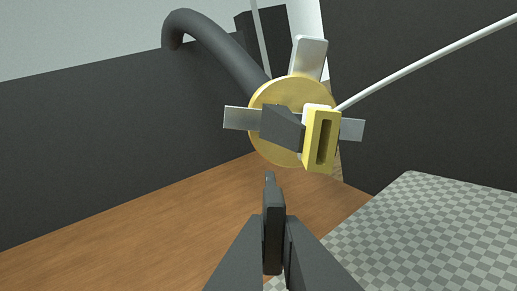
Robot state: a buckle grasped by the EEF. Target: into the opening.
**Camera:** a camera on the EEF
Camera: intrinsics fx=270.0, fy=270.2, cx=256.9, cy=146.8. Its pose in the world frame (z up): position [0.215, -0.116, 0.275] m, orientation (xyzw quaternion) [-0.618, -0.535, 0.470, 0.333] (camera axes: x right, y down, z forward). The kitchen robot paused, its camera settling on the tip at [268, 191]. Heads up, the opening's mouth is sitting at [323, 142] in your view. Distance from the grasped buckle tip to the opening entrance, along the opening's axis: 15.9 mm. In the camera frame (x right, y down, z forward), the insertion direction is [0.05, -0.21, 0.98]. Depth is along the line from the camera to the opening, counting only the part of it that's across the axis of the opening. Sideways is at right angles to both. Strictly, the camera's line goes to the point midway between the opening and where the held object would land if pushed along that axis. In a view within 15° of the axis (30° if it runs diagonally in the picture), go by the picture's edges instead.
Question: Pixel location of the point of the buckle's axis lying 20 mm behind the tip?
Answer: [270, 210]
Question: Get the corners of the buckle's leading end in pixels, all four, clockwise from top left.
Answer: [264, 170], [274, 170], [272, 211], [263, 211]
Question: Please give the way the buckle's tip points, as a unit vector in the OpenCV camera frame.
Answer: [0.00, -0.24, 0.97]
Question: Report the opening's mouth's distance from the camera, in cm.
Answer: 14.6 cm
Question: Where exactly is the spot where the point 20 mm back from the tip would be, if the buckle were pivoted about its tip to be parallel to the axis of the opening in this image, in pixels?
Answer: [268, 209]
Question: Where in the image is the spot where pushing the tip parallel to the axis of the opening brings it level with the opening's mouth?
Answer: [268, 181]
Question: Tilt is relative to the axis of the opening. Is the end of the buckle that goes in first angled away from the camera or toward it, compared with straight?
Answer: toward
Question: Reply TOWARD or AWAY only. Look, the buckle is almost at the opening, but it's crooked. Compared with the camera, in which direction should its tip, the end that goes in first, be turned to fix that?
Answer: AWAY
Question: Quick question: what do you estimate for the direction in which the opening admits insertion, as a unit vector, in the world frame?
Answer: [-0.99, 0.00, -0.15]
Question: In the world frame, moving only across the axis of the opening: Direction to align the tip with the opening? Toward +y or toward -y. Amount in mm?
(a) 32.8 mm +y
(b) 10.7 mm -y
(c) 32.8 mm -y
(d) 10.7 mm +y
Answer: a
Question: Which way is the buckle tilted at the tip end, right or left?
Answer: Left
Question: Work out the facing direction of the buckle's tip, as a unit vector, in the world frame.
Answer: [-0.99, -0.04, -0.11]
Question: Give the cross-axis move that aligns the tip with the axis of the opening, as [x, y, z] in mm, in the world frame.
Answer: [-2.2, 32.8, 14.6]
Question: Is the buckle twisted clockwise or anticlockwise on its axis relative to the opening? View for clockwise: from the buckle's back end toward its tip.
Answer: anticlockwise
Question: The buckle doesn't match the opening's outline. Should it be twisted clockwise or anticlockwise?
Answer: clockwise
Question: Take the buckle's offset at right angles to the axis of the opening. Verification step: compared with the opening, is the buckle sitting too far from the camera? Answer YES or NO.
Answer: YES
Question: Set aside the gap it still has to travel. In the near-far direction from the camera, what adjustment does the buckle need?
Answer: Move it nearer the camera.
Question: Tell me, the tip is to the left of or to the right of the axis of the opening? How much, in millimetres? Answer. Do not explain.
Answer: 34.4 mm left
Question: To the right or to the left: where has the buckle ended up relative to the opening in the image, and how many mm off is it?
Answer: To the left, 34.4 mm
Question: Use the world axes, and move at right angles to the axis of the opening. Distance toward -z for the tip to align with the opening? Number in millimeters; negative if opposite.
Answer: -14.6
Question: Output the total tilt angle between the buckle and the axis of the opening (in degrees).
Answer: 3
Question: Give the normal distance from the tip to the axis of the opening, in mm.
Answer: 36.0
